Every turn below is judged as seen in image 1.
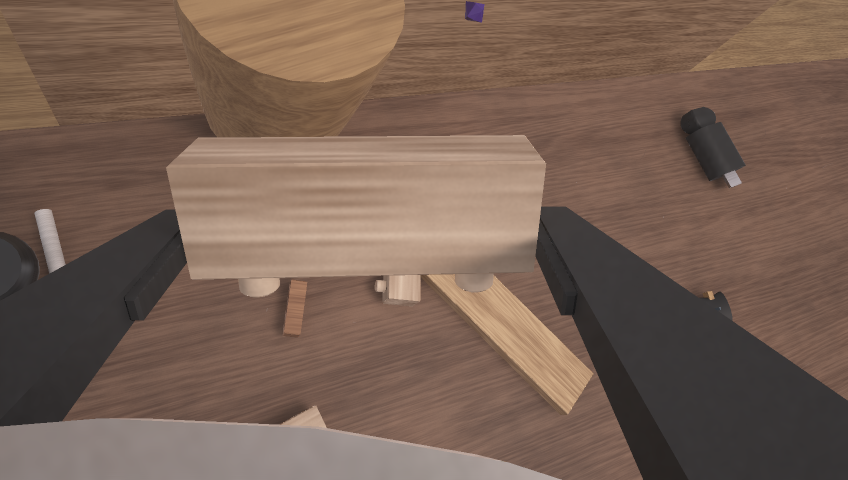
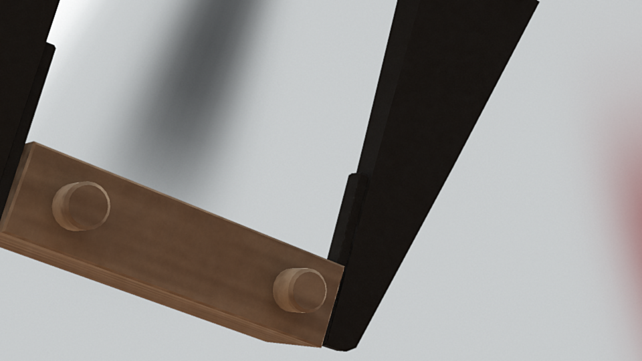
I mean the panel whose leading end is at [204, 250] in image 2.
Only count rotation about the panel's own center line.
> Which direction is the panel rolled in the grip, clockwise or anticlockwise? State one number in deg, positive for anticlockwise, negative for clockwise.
2
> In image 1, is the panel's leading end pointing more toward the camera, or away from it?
away
